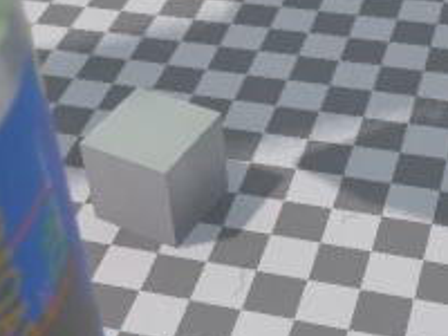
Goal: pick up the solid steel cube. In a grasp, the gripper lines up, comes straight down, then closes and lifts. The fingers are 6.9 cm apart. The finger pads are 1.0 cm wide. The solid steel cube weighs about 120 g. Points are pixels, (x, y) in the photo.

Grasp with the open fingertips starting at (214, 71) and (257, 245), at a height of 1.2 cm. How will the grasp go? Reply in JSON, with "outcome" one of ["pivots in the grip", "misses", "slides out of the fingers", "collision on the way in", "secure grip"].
{"outcome": "slides out of the fingers"}
